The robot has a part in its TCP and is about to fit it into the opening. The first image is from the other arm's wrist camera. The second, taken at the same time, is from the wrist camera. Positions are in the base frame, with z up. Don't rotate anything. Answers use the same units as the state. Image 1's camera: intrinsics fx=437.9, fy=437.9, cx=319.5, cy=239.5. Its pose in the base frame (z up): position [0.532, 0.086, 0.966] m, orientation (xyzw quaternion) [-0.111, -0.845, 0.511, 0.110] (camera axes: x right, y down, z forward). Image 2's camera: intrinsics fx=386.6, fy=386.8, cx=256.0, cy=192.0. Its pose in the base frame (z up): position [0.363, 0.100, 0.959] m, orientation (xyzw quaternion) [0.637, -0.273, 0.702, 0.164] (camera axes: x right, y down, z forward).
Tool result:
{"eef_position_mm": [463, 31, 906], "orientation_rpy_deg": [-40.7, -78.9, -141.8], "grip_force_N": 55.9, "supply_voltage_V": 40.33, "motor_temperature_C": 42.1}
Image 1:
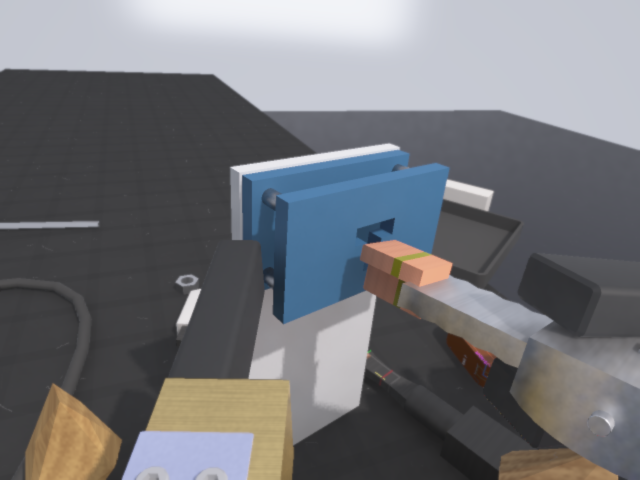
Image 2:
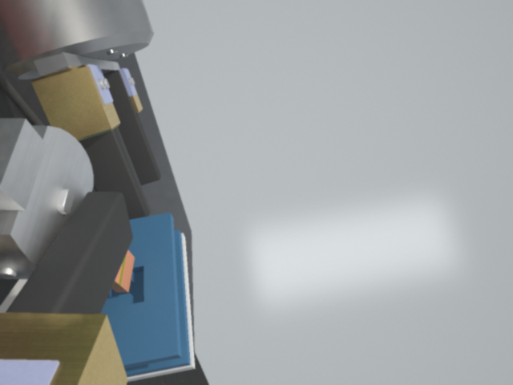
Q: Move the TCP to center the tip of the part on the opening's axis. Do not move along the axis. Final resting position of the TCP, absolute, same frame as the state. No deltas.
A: [459, 30, 909]

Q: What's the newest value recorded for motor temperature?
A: 42.1 C
